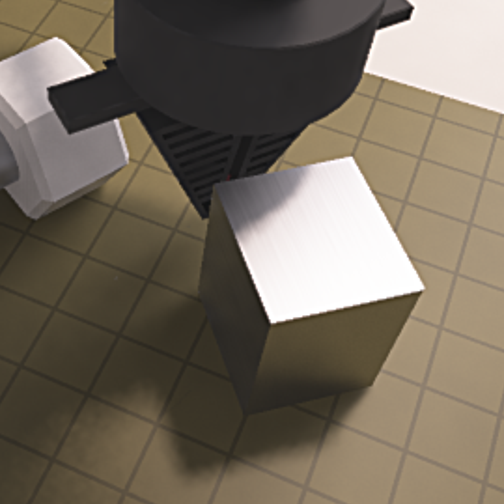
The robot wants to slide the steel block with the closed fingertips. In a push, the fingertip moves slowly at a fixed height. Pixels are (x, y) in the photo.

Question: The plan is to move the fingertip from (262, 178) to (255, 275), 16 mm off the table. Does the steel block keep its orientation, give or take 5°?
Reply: No.
